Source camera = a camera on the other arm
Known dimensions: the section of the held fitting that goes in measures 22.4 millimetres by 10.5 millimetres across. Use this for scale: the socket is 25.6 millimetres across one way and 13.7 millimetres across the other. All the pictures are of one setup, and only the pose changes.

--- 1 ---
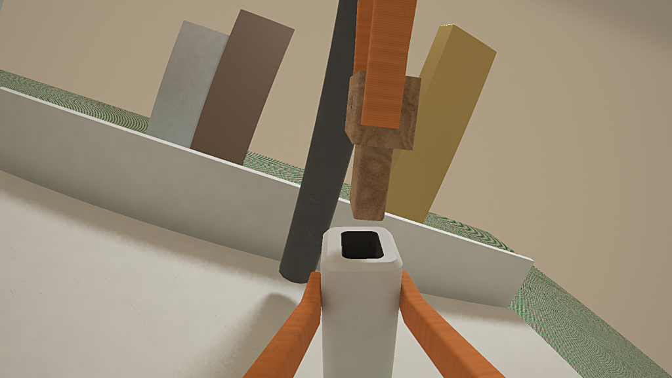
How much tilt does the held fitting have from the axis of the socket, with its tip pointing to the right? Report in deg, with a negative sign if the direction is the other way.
-6

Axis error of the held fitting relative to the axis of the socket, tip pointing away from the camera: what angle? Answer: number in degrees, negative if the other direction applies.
-1

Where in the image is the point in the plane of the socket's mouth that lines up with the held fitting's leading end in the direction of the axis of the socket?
(364, 242)

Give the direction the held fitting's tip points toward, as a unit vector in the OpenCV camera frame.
[-0.10, 0.96, 0.25]

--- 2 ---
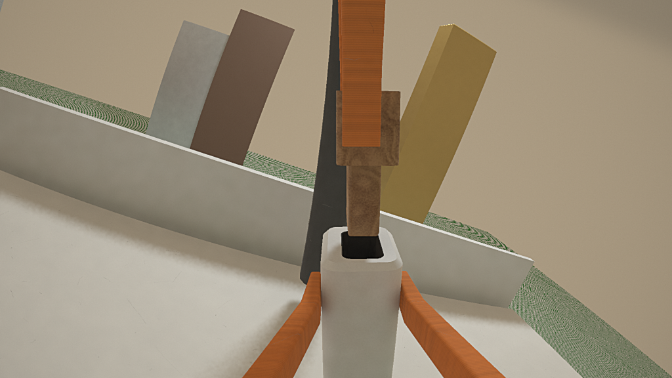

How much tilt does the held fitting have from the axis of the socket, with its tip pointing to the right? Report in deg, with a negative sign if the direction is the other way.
0

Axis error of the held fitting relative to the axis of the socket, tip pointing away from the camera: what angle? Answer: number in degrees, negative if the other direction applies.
0

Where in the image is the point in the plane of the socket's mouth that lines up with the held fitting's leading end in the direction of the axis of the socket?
(361, 243)

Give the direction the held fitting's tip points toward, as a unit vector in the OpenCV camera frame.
[0.00, 0.97, 0.25]

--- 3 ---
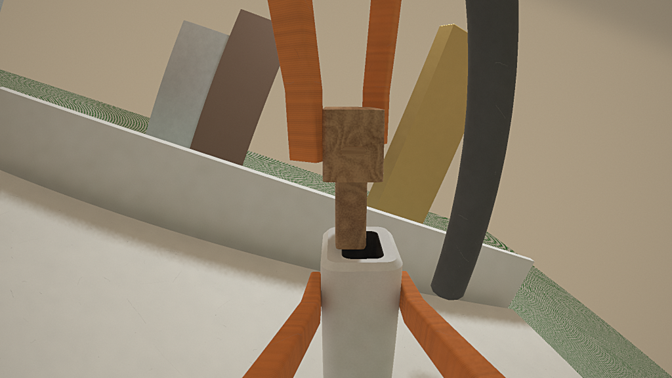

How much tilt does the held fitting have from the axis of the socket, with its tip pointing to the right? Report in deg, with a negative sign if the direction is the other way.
0

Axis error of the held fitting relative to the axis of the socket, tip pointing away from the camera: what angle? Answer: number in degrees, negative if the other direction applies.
-1

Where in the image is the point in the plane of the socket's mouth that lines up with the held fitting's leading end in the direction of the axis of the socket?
(349, 241)

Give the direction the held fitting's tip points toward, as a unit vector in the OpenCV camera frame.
[0.00, 0.97, 0.24]

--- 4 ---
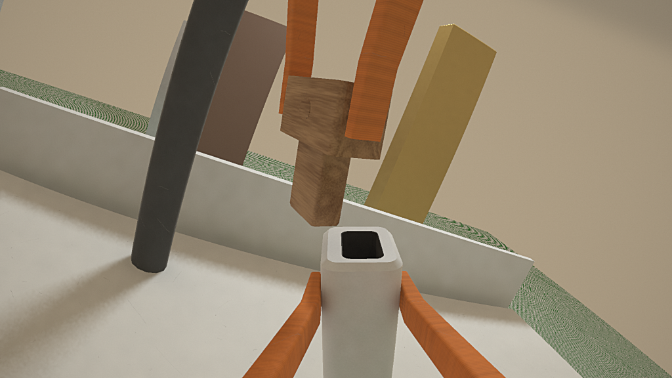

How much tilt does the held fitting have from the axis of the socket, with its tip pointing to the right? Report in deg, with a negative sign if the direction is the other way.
-10

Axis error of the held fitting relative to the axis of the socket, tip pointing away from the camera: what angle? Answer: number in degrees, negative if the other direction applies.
0

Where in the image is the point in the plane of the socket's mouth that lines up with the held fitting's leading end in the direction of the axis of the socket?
(313, 243)

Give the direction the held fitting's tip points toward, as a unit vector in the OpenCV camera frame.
[-0.17, 0.95, 0.25]

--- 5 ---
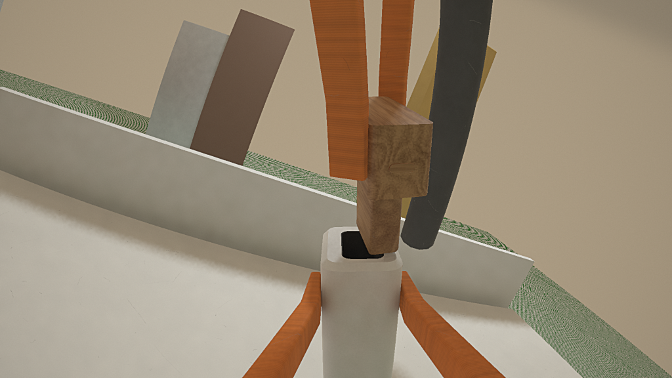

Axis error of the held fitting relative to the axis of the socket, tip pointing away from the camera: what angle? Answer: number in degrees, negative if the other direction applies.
9

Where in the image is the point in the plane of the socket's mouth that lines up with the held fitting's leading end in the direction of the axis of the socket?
(375, 243)

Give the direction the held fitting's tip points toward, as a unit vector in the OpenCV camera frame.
[0.01, 0.92, 0.40]

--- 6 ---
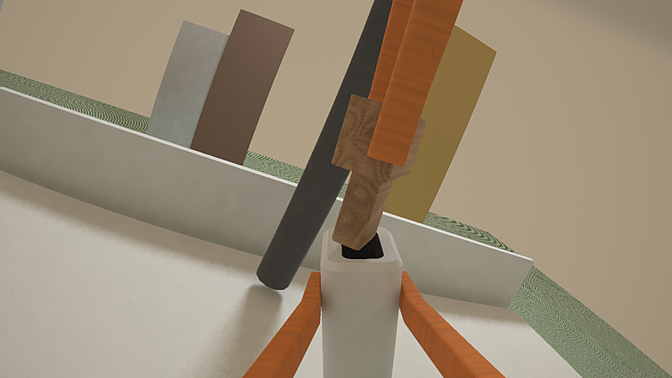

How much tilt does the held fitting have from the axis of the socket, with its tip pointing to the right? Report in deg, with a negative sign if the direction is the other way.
-16

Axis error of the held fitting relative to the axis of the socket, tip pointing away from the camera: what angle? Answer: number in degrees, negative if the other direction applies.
-3

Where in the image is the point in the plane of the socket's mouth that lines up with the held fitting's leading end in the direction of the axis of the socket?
(353, 246)

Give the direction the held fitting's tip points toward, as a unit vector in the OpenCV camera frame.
[-0.28, 0.94, 0.21]
